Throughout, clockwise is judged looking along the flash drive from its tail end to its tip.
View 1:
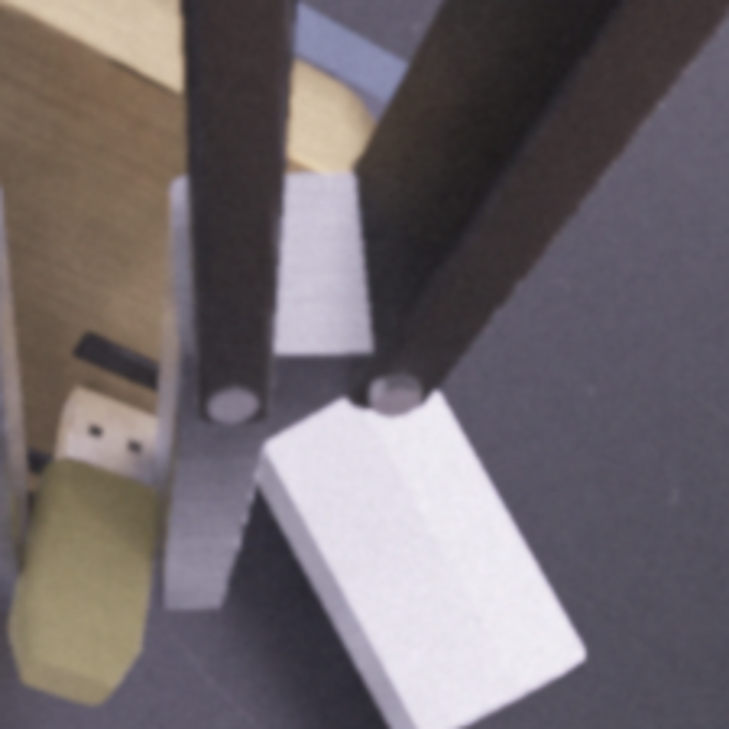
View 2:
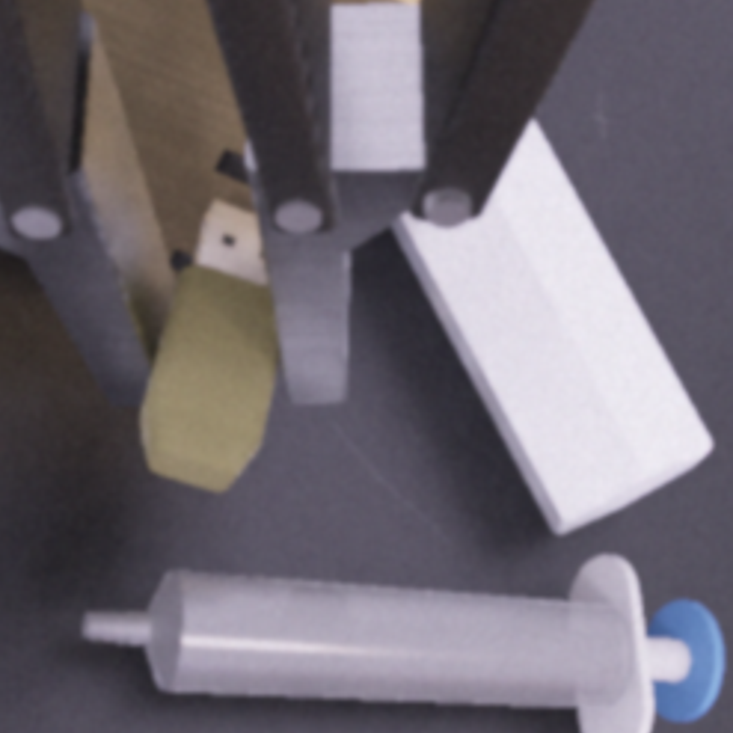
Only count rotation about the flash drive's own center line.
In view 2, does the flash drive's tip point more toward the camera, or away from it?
away

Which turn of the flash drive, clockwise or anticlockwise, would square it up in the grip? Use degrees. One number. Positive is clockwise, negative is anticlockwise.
-23
